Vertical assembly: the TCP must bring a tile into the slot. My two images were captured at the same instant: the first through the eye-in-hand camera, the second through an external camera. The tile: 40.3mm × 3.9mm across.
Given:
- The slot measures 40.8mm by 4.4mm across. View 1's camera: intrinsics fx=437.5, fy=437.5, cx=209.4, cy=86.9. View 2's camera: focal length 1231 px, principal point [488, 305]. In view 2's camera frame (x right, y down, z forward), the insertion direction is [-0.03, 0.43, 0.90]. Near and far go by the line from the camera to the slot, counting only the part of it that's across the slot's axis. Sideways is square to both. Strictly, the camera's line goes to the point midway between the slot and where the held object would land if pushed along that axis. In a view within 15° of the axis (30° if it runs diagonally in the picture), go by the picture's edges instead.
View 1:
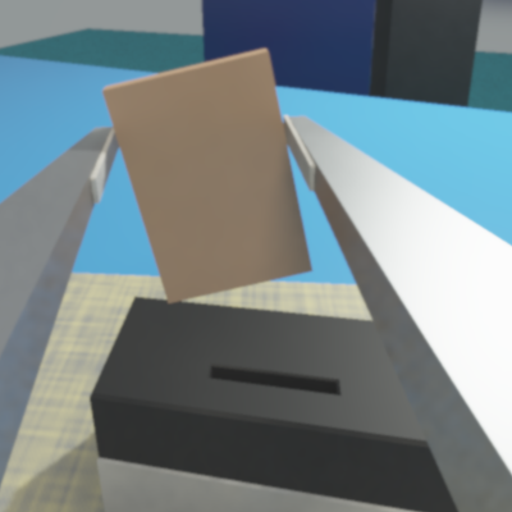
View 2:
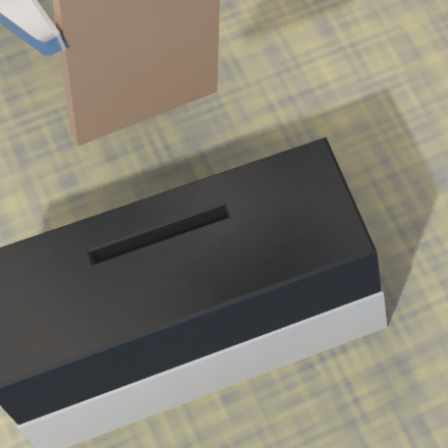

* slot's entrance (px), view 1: [272, 378]
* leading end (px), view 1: [239, 283]
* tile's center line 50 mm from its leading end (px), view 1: [196, 116]
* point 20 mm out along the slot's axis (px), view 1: [272, 329]
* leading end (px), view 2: [146, 113]
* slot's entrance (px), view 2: [159, 233]
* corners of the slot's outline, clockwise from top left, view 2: [88, 251], [223, 204], [228, 216], [92, 263]
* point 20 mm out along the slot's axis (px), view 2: [144, 199]
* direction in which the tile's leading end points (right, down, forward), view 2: [-0.20, 0.50, 0.84]
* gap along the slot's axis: 44.2 mm
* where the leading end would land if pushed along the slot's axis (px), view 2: [178, 198]
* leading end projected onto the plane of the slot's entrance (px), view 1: [242, 403]
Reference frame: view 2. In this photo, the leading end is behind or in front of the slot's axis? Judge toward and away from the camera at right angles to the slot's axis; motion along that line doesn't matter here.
behind
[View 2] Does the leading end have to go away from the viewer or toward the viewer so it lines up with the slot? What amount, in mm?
toward, 9.0 mm
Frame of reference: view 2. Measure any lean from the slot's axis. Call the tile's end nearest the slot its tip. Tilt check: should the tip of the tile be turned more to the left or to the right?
right
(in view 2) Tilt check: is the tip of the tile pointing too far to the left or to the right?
left
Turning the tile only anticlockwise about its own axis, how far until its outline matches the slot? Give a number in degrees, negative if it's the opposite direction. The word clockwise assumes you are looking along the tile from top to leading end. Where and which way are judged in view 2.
-12.1
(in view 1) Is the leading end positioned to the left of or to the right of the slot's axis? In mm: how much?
left, 9.5 mm
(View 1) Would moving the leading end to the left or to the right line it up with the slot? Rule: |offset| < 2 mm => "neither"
right
